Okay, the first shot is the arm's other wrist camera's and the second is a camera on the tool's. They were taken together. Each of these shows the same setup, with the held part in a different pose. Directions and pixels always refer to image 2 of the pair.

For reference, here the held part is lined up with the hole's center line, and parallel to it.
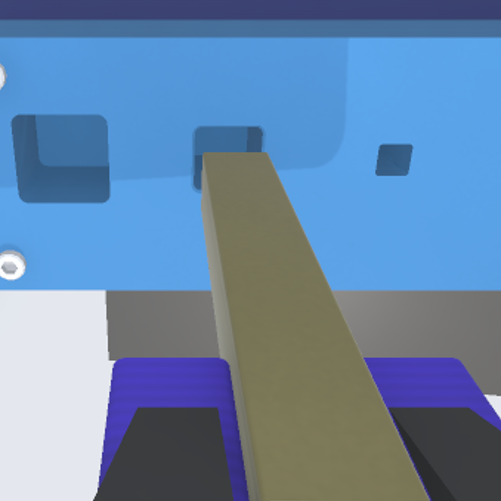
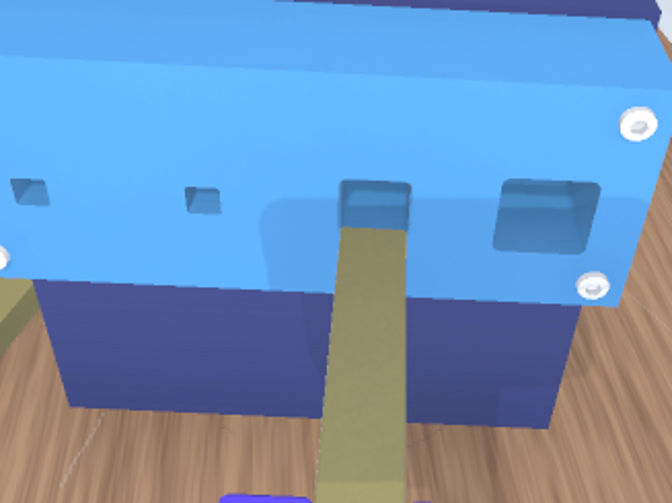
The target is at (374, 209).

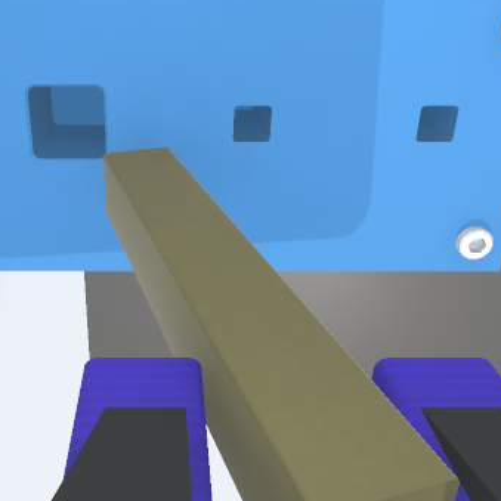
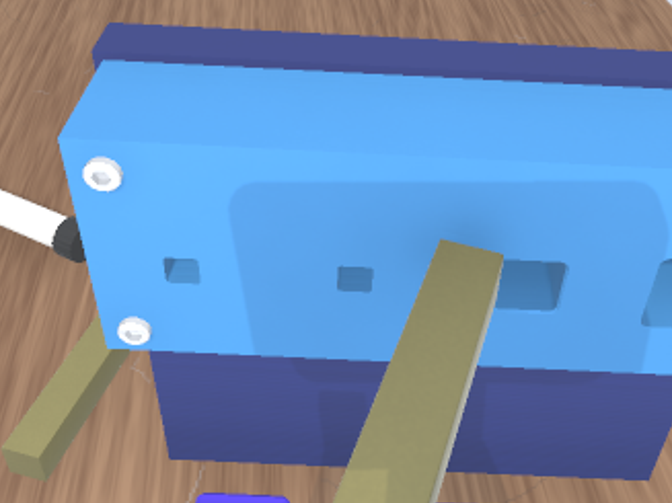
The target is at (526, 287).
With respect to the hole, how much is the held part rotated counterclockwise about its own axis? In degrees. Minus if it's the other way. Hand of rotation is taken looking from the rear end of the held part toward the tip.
0

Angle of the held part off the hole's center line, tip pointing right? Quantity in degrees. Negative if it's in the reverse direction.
16

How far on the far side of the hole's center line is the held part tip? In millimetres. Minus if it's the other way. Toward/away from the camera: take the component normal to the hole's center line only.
-9.2

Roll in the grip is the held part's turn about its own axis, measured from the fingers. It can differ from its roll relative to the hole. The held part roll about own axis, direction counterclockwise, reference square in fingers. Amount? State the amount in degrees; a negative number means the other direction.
0

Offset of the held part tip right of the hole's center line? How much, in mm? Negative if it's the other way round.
-8.4

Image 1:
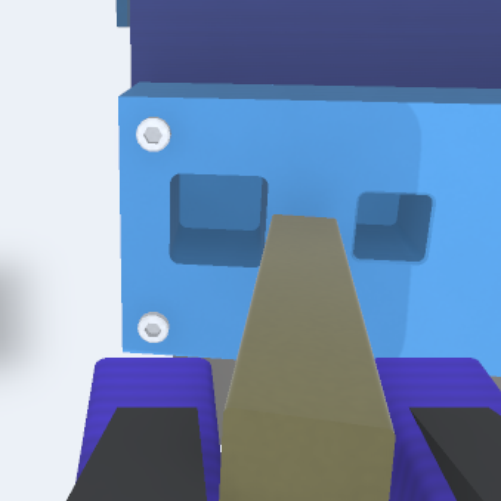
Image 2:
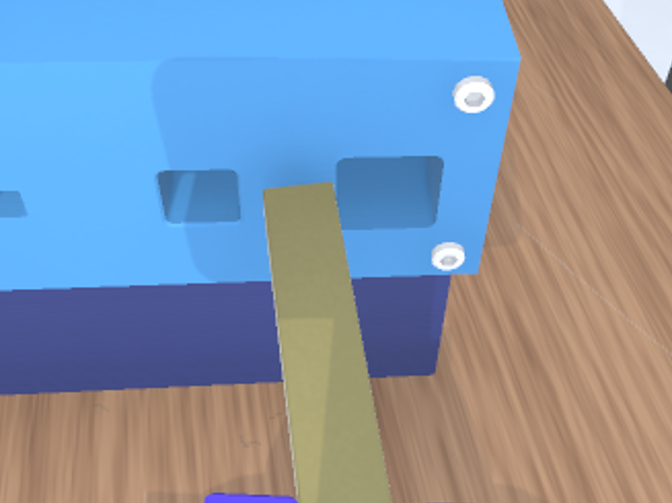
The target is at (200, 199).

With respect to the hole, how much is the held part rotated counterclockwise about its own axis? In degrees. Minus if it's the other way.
0

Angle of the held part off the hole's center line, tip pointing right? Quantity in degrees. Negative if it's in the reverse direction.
-7

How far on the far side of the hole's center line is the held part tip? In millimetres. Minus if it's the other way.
-3.5

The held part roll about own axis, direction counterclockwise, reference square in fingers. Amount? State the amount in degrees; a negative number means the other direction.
-2

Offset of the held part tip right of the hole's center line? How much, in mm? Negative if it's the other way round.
13.6

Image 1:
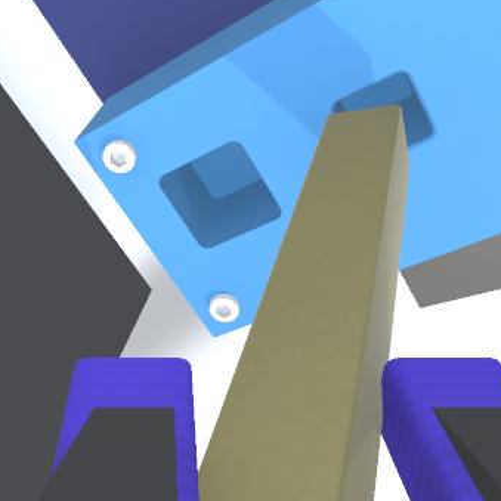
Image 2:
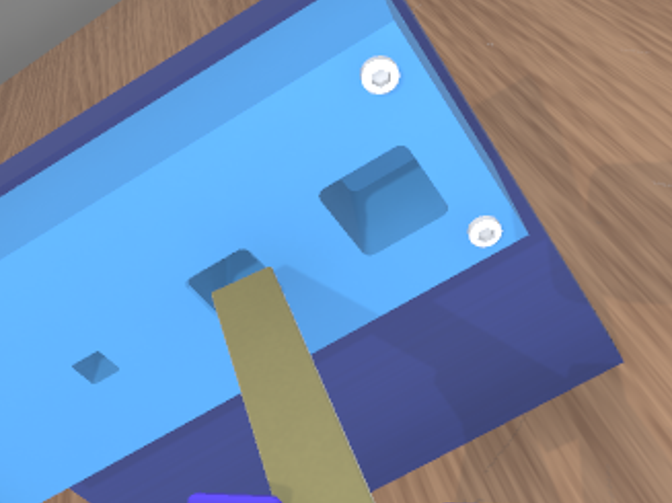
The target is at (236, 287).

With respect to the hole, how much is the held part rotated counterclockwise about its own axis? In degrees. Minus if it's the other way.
-15

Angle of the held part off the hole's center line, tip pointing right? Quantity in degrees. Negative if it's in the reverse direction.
-11

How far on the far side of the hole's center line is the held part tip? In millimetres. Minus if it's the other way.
-1.2

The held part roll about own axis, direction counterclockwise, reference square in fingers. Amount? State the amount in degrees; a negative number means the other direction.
19

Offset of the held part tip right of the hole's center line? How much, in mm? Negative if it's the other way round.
2.3

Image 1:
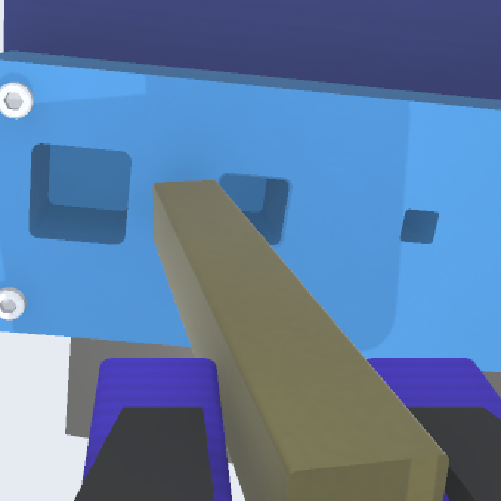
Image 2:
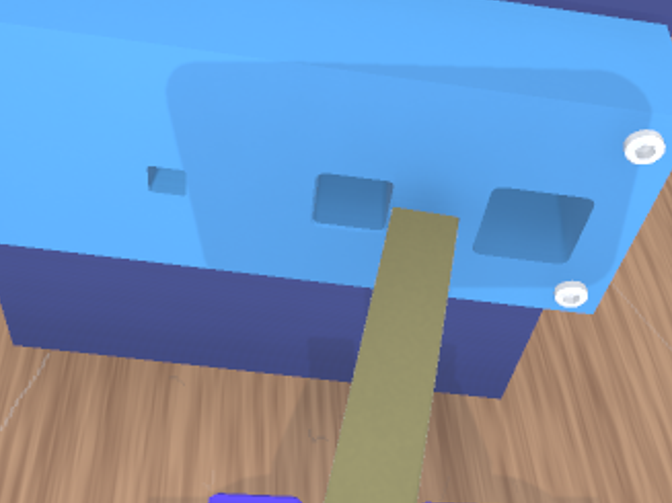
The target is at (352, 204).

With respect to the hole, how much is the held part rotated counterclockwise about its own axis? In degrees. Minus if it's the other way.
6

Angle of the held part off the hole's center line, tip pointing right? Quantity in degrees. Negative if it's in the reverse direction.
8

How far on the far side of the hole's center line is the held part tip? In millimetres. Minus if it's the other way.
1.3

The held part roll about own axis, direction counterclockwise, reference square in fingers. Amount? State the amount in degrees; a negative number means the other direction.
0

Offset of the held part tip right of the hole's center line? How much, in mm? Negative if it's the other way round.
10.5

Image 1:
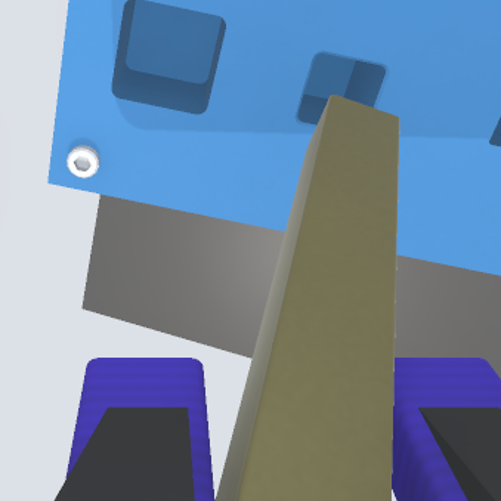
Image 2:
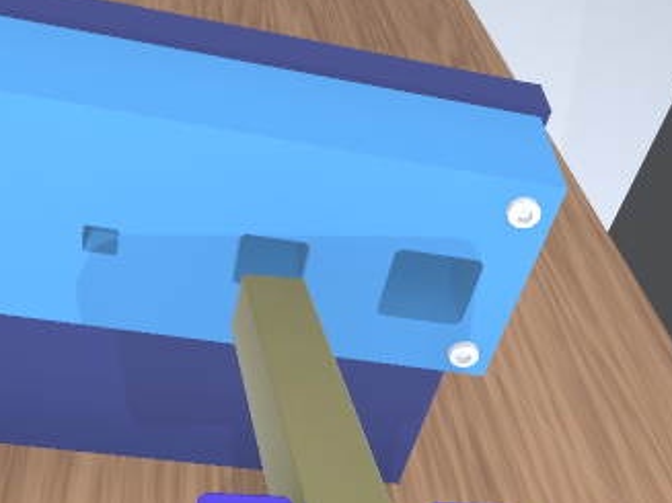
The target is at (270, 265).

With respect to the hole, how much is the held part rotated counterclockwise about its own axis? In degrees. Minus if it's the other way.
-4

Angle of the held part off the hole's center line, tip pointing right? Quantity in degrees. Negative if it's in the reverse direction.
-13

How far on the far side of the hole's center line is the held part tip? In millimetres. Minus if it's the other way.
-2.4

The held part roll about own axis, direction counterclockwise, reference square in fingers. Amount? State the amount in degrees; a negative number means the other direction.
-13

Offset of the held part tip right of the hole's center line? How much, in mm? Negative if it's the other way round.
0.2
